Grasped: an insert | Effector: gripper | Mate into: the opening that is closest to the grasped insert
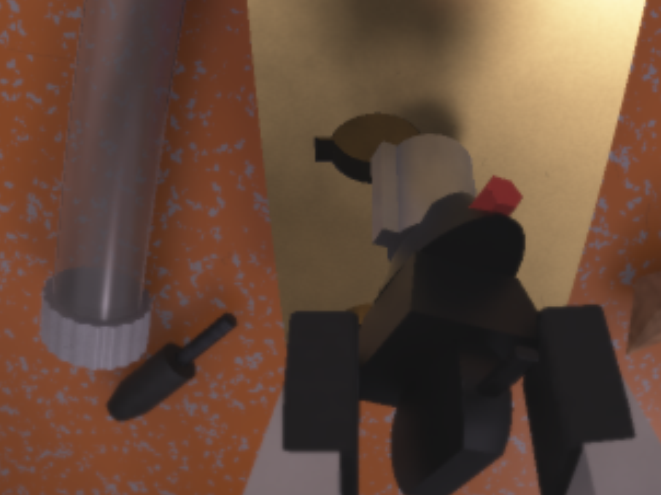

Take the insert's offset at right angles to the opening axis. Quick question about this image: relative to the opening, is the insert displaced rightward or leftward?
It's displaced rightward.
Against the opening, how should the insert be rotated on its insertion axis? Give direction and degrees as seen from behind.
Anticlockwise 24°
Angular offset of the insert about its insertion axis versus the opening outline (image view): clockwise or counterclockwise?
clockwise
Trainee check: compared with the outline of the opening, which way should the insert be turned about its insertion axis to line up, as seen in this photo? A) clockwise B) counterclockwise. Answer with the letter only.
B
